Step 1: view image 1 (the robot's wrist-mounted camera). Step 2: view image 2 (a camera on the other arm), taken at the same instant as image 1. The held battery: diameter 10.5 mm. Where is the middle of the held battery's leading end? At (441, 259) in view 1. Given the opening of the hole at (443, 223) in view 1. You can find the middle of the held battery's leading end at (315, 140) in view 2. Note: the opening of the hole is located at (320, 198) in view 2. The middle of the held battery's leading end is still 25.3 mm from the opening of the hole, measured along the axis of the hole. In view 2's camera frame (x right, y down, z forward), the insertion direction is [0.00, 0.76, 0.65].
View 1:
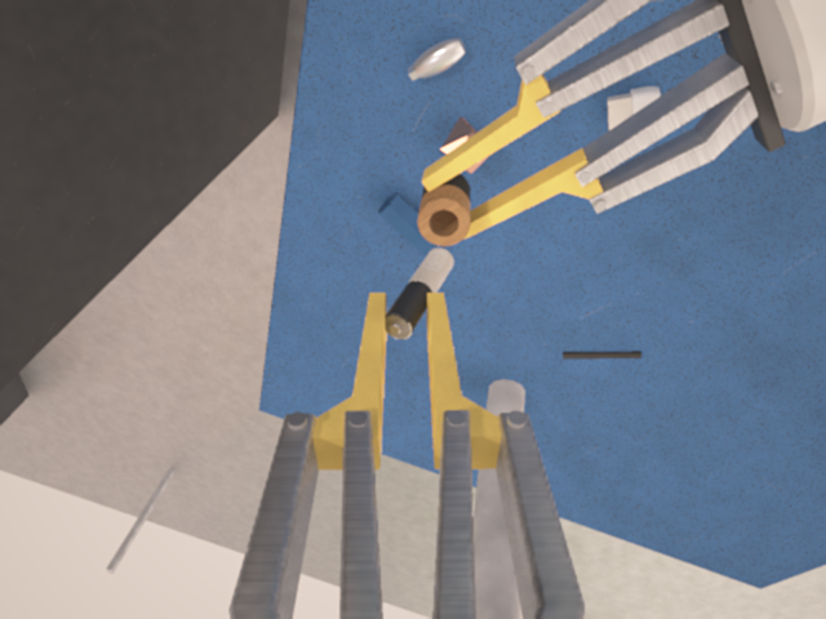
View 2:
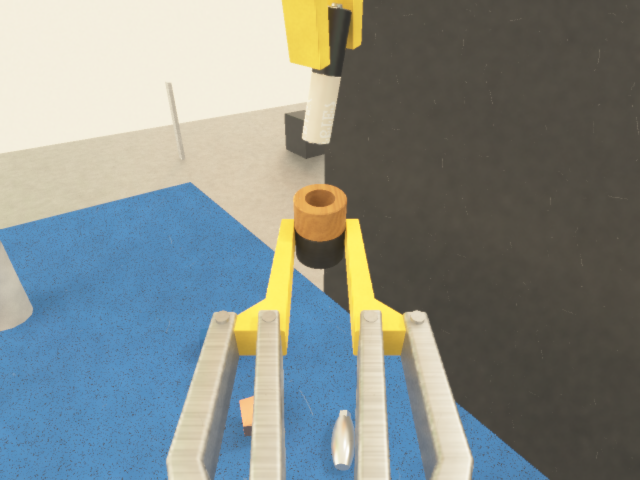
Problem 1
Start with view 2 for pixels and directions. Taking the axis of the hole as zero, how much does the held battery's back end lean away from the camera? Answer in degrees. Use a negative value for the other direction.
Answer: 14
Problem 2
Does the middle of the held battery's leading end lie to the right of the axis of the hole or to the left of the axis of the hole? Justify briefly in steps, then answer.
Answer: Tip at (315, 140), hole at (320, 198)
Gap along the axis ≈ 25.3 mm
Pushed straight in, it lands at (315, 196)
Its miss has a component of 4.2 px to the left
Scale that way ≈ 2.39 px/mm
Offset = 4.2 / 2.39 = 1.8 mm
Answer: left
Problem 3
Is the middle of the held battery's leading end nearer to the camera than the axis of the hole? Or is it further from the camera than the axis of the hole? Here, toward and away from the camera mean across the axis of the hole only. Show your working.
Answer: View 2: tip at (315, 140), hole at (320, 198)
View 1: tip at (441, 259), hole at (443, 223)
Let g be the gap along the axis, d the offset away from view 2's camera, and s the offset to the right in view 2
s ≈ -1.7 mm
In view 2 it looks 21.5 mm out along the axis: 0.82 g + 0.57 d = 21.5
In view 1 it looks 0.1 mm across the axis (right is positive): -0.78 d - 0.62 s = 0.1
Solving: g = 25.4 mm, d = 1.2 mm
Answer: further
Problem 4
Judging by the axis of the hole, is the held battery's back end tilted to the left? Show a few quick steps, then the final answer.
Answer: Tip at (315, 140)
30 mm back along its center line: (329, 54)
If it were straight, that would be at (315, 56)
The difference has a component of 14.3 px to the right
At about 2.97 px/mm, that's 14.3 / 2.97 = 4.8 mm
Its back end leans asin(4.8 / 30) = 9° that way, so its tip points to the left
Answer: no
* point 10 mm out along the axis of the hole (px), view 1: (442, 235)
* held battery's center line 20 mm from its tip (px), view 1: (422, 287)
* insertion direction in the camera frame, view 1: [0.09, -0.61, 0.79]
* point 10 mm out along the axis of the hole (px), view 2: (320, 177)
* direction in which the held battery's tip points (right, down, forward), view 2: [-0.16, 0.88, 0.45]
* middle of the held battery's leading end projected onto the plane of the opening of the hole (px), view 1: (443, 228)
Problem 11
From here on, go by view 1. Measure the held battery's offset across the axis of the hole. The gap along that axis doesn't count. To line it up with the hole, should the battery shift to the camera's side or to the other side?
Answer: the camera's side
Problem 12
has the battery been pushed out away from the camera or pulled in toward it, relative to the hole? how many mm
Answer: pushed out away from the camera, 2.1 mm
